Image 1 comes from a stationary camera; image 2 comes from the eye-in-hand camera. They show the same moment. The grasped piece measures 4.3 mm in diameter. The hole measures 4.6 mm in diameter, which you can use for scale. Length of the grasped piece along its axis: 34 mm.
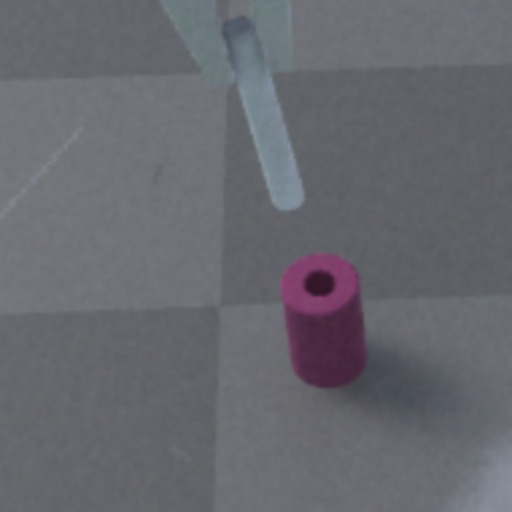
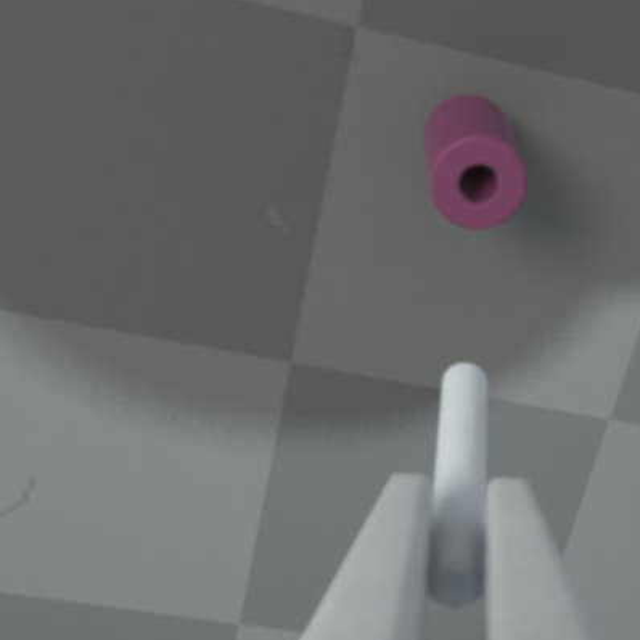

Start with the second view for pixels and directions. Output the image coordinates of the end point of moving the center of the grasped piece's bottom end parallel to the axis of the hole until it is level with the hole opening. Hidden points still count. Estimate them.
[445, 259]

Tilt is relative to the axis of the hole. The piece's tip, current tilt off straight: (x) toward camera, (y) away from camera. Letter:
y

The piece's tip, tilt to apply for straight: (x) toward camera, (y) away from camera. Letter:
x

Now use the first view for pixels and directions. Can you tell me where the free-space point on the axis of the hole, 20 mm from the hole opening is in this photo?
[308, 193]

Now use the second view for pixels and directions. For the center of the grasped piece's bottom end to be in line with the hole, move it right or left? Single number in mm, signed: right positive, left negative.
5.6

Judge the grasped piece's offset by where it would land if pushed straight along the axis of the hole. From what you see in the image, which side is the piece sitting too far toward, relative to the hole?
The left

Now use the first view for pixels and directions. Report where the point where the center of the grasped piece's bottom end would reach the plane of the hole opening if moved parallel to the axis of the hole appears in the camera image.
[307, 338]

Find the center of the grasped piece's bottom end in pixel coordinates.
[289, 200]

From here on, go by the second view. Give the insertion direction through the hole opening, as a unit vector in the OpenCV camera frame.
[-0.10, -0.49, 0.87]

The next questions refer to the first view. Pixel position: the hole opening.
[319, 282]

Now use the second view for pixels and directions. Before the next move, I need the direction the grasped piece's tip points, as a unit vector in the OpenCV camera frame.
[-0.01, -0.47, 0.88]

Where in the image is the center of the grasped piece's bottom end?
[464, 380]

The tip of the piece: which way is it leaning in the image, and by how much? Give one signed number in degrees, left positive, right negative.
-5.2°

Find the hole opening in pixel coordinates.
[479, 184]

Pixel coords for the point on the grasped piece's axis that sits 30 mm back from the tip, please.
[456, 558]

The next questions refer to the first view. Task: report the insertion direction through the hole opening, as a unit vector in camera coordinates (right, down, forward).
[-0.03, 0.58, 0.82]

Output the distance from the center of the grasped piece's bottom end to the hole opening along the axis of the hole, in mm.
30.6 mm

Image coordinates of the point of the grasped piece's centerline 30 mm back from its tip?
[244, 47]

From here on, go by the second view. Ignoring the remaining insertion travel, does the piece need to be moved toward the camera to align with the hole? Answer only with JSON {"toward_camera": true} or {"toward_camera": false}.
{"toward_camera": true}
